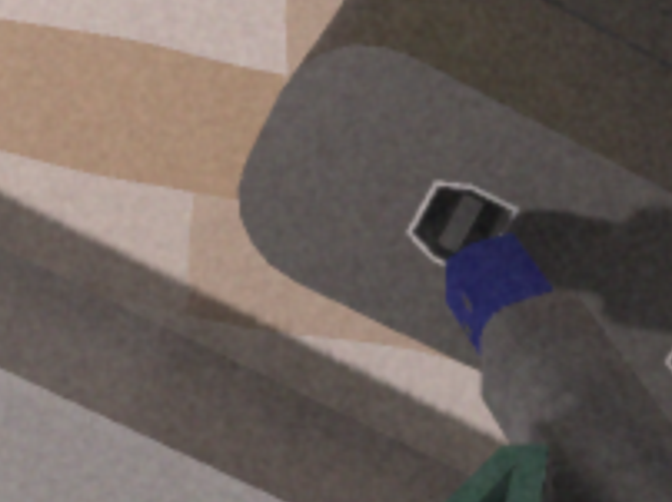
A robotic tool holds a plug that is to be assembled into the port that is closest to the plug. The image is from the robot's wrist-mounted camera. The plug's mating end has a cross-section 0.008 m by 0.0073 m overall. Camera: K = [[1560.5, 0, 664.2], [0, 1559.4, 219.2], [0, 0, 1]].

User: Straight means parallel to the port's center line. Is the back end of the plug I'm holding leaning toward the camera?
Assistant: No.
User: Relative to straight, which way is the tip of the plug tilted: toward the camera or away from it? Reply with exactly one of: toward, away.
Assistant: toward
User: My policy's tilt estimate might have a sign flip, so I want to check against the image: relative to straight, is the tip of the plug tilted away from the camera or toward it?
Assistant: The tip is tilted toward the camera.
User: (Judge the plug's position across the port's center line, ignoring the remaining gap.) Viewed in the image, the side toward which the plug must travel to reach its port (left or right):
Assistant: Left
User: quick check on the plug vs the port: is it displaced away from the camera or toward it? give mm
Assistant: away from the camera, 2 mm
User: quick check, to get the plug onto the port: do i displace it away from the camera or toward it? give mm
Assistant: toward the camera, 2 mm
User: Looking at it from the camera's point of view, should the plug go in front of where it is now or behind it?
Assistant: front
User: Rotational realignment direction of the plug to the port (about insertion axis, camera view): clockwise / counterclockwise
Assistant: clockwise
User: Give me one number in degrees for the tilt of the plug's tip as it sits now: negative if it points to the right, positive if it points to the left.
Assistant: +33°
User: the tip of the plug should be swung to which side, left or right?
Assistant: right
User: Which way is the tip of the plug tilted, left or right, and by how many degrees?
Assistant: Left, 33 degrees
